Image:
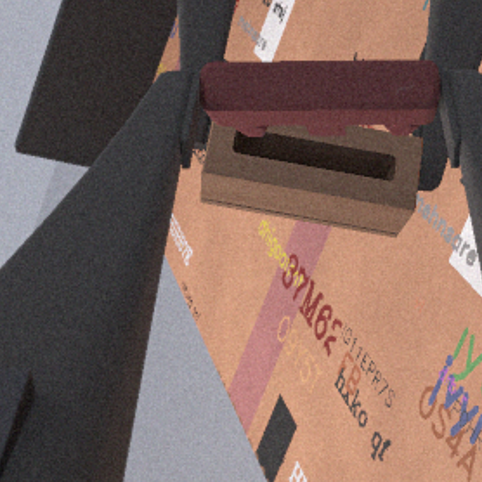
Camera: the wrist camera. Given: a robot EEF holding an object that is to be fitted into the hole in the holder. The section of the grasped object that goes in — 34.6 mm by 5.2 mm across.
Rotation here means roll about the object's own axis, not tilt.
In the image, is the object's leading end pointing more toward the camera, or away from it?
away
